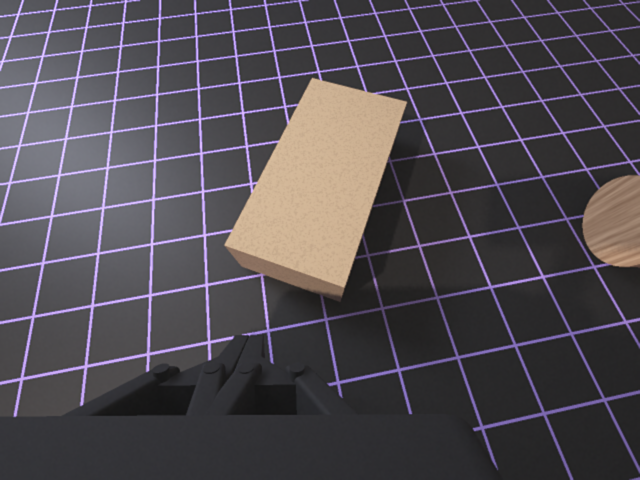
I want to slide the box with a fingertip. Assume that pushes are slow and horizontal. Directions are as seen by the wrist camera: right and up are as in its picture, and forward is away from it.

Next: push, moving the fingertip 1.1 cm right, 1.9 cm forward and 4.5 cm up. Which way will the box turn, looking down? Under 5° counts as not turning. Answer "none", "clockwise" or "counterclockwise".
none
